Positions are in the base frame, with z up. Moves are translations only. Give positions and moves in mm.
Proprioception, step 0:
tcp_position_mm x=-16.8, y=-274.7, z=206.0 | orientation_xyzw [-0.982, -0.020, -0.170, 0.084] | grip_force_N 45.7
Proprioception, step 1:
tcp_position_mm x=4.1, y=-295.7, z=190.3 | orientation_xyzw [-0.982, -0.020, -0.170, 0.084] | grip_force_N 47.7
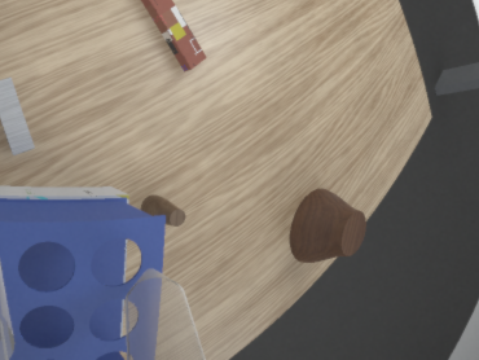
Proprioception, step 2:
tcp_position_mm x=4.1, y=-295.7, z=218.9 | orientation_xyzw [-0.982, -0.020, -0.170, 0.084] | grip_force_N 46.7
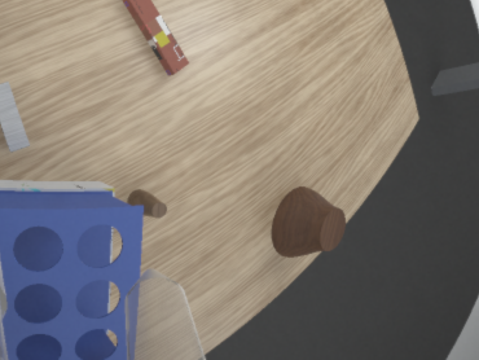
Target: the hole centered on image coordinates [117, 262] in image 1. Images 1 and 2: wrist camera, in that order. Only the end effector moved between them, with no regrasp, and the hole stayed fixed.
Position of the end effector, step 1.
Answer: x=4.1, y=-295.7, z=190.3
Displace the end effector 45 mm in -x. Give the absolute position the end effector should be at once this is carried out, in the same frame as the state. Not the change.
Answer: x=-40.9, y=-295.7, z=218.9
